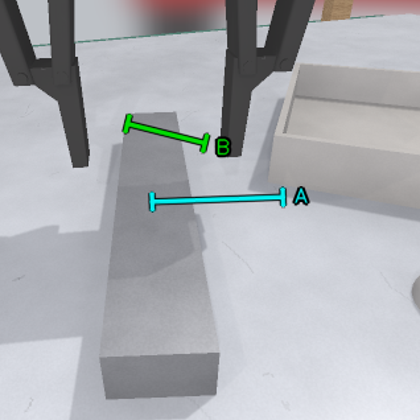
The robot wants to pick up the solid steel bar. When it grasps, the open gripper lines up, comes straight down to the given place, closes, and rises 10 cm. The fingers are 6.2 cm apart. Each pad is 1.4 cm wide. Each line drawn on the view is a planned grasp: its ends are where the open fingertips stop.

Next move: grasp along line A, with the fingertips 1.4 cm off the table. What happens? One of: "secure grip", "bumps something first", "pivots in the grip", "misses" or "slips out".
bumps something first
